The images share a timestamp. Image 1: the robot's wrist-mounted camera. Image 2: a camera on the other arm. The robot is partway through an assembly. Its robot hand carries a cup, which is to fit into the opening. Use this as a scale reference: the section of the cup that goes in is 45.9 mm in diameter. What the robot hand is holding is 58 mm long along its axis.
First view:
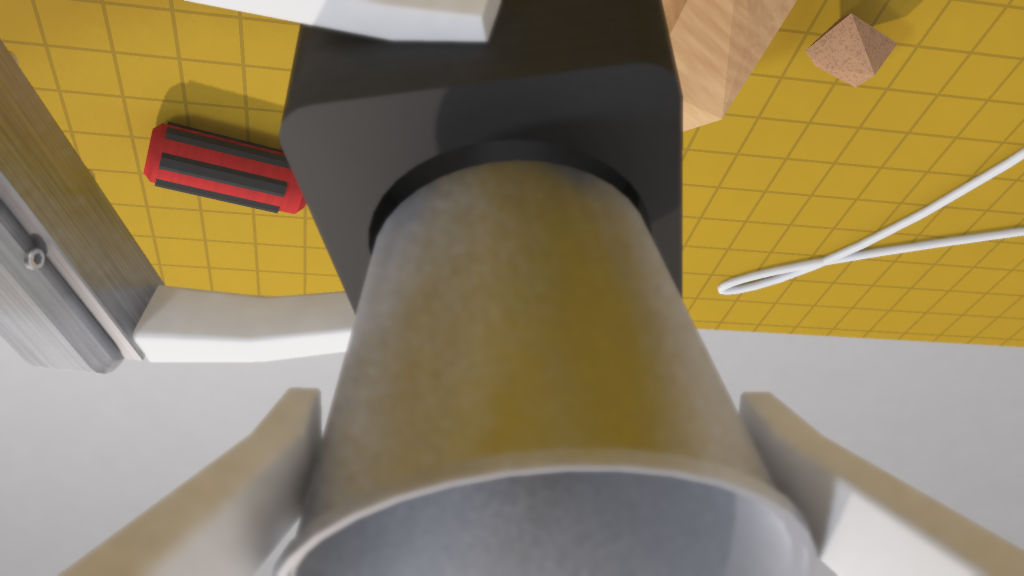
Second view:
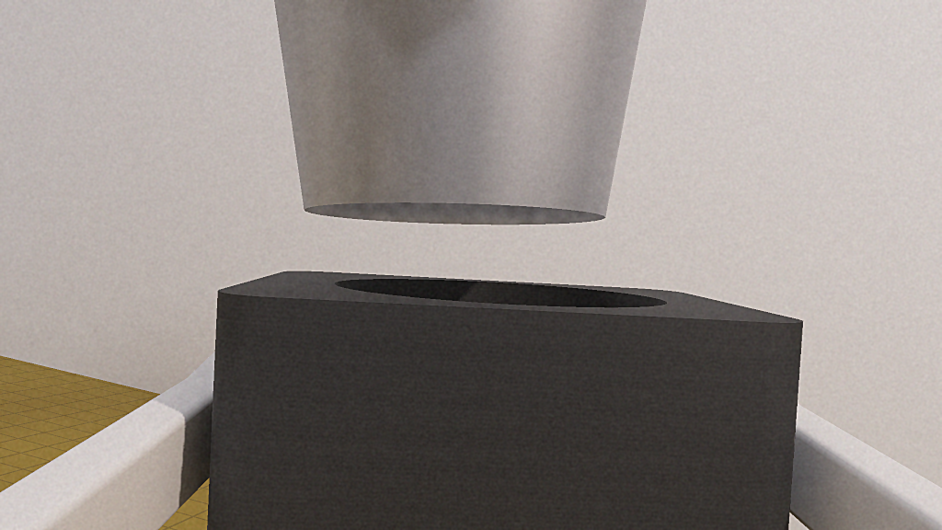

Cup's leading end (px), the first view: [512, 266]
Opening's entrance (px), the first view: [510, 246]
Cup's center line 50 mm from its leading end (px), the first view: [539, 546]
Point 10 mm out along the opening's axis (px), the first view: [511, 289]
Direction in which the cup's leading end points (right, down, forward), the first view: [-0.07, -0.75, 0.66]
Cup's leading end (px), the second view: [455, 215]
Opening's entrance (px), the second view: [499, 291]
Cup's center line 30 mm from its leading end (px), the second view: [459, 21]
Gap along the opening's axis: 11.3 mm
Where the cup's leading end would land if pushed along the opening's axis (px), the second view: [451, 288]
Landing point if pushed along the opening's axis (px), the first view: [510, 217]
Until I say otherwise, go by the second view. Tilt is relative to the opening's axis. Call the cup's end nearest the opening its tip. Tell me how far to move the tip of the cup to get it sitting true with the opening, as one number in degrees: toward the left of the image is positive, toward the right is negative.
2°
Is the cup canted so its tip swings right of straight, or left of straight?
Right
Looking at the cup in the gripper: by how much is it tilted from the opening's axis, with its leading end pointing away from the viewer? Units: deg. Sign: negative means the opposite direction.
-3
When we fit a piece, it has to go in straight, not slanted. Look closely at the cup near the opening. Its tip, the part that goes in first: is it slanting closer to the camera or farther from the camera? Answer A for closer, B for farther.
A
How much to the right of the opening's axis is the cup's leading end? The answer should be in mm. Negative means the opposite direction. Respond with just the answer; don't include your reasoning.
-7.5
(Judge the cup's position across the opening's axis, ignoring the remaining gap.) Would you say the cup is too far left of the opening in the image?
Yes
